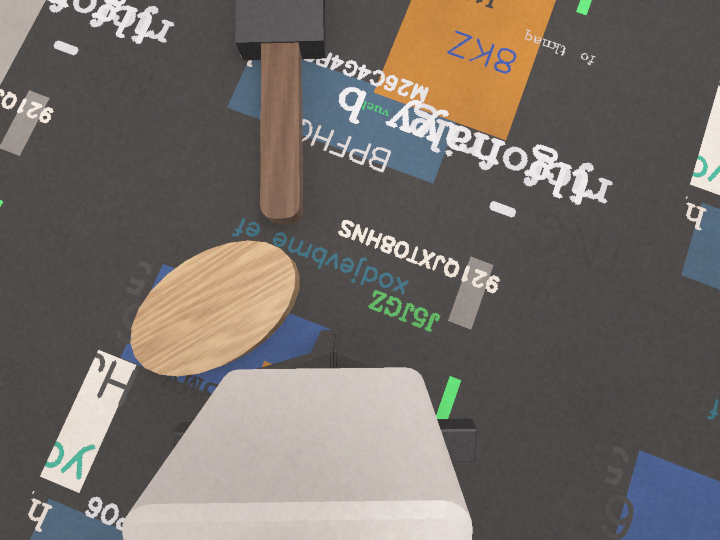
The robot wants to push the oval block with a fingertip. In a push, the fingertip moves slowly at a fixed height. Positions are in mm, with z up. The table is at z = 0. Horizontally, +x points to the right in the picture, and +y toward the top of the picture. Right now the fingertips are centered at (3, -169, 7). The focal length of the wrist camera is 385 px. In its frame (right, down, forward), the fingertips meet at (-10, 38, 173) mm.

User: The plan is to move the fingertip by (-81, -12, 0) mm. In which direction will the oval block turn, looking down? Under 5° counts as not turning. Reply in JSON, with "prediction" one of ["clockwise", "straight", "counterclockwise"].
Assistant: {"prediction": "clockwise"}

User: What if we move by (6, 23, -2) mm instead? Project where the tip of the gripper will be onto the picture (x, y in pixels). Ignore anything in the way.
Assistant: (350, 303)

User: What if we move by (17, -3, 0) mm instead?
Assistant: (374, 361)

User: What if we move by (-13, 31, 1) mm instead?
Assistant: (308, 285)

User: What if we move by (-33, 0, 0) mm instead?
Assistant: (263, 354)

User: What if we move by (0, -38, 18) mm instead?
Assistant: (333, 458)
